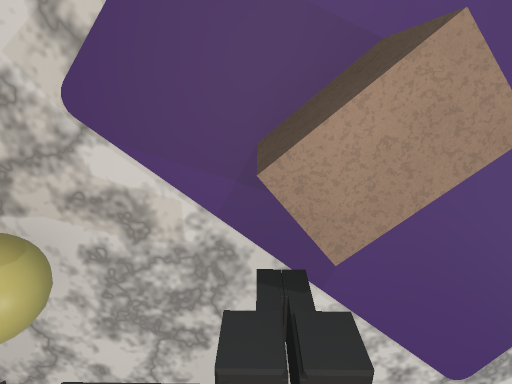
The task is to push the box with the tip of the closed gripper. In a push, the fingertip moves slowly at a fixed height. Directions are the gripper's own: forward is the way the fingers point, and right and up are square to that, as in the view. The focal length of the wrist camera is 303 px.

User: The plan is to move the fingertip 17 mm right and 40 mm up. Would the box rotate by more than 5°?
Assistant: No
